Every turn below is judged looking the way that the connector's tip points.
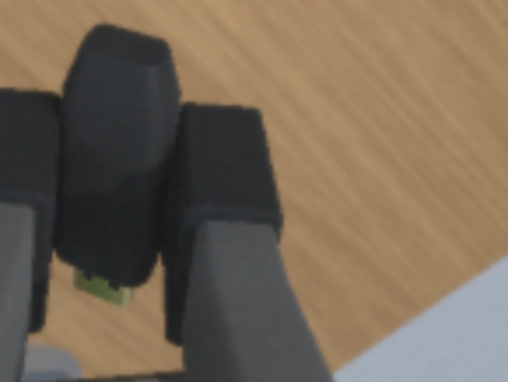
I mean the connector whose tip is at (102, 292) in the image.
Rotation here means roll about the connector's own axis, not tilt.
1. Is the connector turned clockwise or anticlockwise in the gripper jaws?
Clockwise
